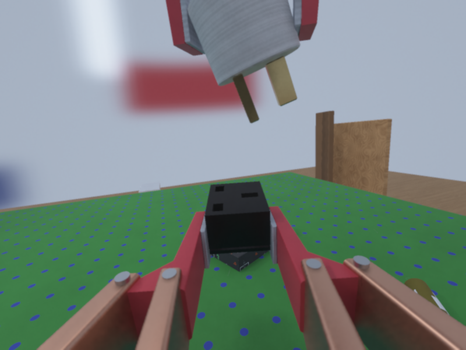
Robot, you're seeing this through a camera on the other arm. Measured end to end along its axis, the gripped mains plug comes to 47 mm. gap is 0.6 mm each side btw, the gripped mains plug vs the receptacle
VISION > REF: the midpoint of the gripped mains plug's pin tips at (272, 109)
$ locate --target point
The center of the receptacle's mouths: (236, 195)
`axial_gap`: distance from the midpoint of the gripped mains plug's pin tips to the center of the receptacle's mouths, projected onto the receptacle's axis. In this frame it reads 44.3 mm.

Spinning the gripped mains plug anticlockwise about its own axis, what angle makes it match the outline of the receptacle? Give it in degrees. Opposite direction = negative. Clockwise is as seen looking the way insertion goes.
2
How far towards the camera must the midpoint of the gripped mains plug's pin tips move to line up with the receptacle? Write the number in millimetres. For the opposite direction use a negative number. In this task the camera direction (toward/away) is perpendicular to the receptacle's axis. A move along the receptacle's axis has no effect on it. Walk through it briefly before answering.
Tip at (272, 109), receptacle at (236, 195)
Gap along the axis ≈ 44.3 mm
Pushed straight in, it lands at (272, 196)
Its miss has a component of 1.8 px nearer to the camera
Scale that way ≈ 0.85 px/mm
Offset = 1.8 / 0.85 = 2.1 mm
=> -2.1
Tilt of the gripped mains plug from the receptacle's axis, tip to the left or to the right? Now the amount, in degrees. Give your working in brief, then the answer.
Tip at (272, 109)
30 mm back along its center line: (247, 39)
If it were straight, that would be at (272, 32)
The difference has a component of 24.9 px to the left
At about 2.48 px/mm, that's 24.9 / 2.48 = 10.0 mm
Its back end leans asin(10.0 / 30) = 19° that way, so its tip points to the right
=> right, 19°
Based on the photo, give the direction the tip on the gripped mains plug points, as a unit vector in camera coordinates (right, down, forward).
[0.40, 0.86, 0.32]
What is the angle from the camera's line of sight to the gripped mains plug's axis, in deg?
83°
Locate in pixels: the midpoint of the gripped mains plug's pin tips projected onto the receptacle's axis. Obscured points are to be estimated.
(230, 112)
